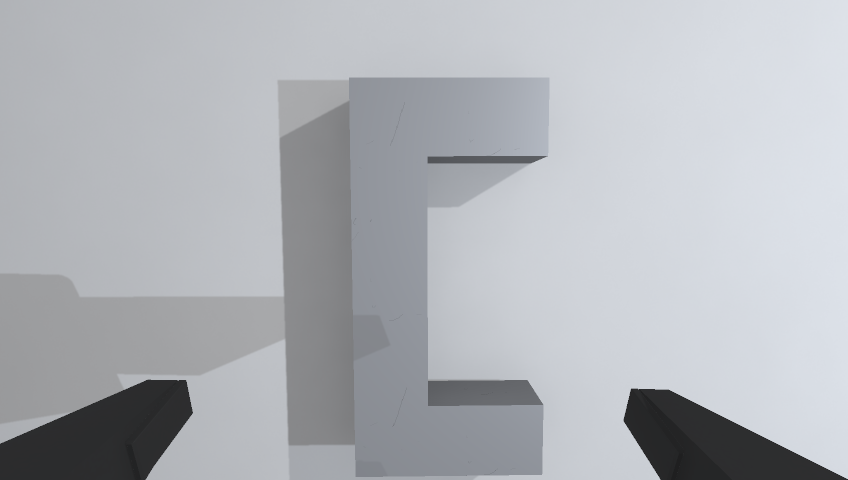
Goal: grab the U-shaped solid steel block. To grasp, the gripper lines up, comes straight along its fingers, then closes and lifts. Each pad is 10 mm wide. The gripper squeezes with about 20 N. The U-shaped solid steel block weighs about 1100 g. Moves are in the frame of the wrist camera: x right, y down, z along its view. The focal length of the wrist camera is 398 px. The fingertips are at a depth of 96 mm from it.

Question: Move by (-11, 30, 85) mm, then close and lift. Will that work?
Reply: No.

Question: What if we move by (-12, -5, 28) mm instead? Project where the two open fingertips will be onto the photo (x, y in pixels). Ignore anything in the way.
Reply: (206, 344) and (543, 351)

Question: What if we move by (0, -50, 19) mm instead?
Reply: (229, 195) and (592, 205)

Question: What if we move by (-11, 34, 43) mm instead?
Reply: (230, 443) and (531, 448)
